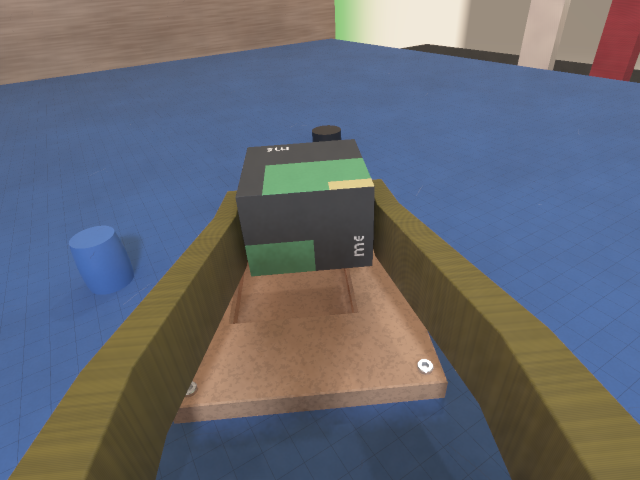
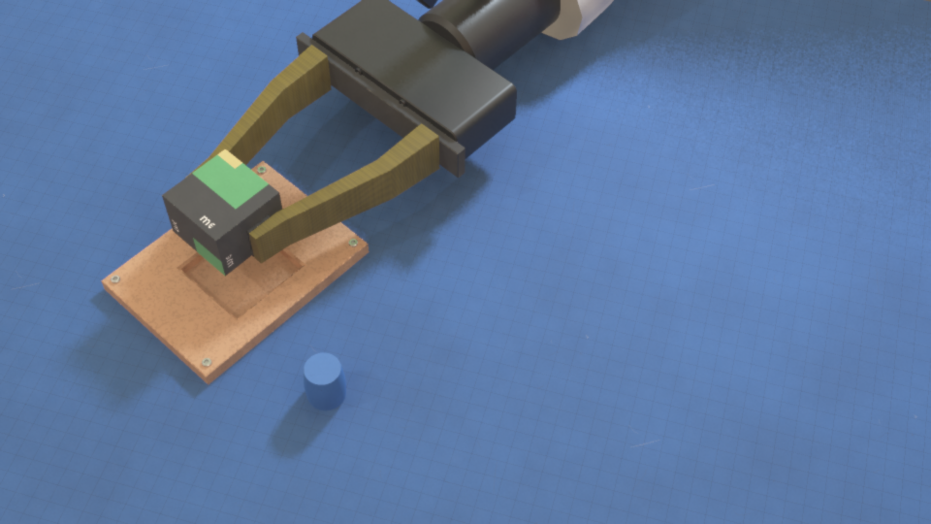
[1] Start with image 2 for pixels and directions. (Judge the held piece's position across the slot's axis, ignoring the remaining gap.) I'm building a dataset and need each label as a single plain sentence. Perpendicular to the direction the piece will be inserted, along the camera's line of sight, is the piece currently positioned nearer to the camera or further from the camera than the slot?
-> It is positioned further from the camera.
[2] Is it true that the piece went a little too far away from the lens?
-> Yes
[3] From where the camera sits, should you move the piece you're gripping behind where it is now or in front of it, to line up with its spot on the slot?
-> In front
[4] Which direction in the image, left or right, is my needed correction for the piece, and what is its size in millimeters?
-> Right, 1.3 mm
